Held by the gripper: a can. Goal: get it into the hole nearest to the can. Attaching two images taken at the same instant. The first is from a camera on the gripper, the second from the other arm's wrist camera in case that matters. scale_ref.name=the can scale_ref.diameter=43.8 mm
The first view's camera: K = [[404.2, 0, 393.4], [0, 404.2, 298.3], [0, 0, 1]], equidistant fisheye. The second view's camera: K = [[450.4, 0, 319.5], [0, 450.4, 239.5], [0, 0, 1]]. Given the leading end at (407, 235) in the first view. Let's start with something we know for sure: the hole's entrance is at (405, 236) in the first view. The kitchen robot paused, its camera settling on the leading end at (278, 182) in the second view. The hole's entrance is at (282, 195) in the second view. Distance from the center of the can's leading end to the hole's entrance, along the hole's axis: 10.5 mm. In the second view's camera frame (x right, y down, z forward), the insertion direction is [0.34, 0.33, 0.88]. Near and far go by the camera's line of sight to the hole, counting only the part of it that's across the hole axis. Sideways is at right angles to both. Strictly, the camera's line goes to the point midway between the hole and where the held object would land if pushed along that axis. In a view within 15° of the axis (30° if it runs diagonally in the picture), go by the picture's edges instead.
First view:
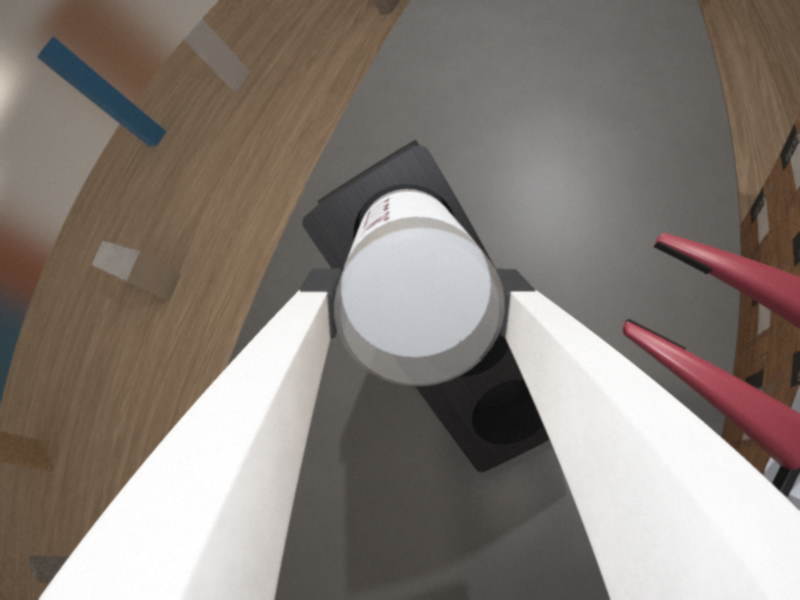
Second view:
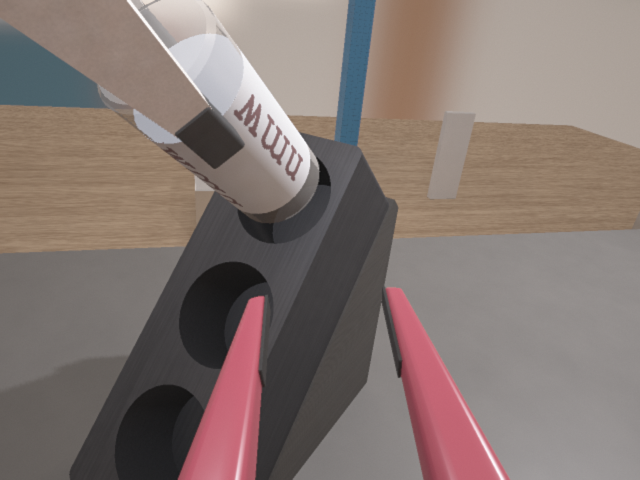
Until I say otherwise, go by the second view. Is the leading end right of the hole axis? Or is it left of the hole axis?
right
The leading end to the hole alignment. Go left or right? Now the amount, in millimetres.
left, 2.8 mm
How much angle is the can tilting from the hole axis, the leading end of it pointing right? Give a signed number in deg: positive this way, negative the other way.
0
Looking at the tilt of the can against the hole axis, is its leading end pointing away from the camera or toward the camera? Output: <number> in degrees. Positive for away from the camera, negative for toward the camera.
0
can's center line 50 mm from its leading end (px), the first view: (412, 266)
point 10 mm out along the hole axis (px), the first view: (406, 241)
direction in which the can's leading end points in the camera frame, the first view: [-0.01, -0.37, 0.93]
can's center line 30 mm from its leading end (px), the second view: (248, 151)
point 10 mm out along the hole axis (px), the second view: (273, 186)
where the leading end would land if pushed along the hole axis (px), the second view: (287, 191)
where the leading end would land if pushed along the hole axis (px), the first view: (406, 230)
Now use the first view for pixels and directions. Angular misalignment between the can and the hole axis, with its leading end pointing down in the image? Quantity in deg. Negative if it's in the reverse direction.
0
